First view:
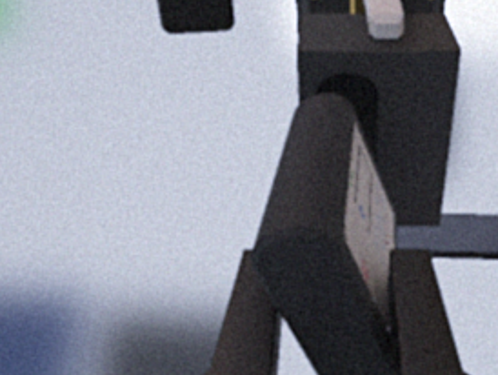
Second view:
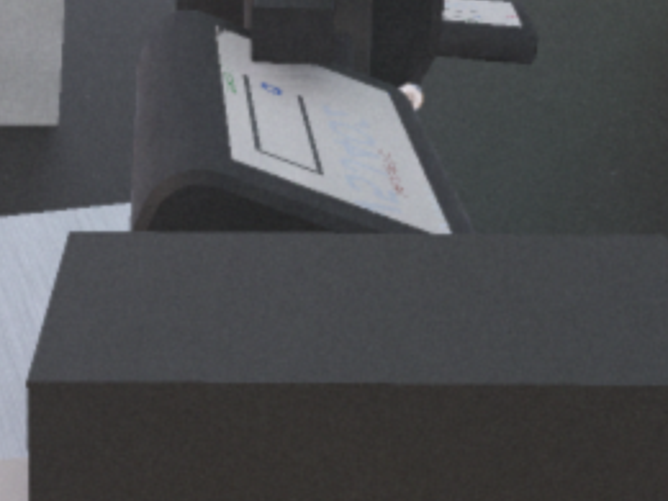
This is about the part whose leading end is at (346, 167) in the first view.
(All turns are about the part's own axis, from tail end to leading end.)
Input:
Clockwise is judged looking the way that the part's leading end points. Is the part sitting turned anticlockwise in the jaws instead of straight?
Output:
yes

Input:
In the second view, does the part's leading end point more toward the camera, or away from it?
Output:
toward

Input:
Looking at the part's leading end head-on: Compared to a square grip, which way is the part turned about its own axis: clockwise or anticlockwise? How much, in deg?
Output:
clockwise, 22°

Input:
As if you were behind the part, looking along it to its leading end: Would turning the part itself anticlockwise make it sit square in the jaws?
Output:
no

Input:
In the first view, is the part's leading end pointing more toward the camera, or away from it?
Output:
away
